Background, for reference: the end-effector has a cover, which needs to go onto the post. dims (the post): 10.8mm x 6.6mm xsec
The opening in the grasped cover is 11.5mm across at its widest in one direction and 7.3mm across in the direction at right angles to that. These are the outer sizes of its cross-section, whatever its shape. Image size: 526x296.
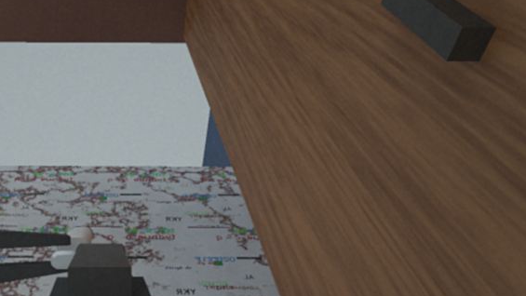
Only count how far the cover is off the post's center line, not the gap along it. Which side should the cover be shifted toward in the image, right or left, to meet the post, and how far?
Left, 12.8 mm
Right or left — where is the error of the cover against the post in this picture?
Right
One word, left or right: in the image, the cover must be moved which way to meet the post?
left
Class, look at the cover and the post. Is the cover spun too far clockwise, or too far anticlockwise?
clockwise
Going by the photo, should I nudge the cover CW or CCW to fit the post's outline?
Nudge it 2° CCW.
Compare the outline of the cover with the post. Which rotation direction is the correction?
Counterclockwise
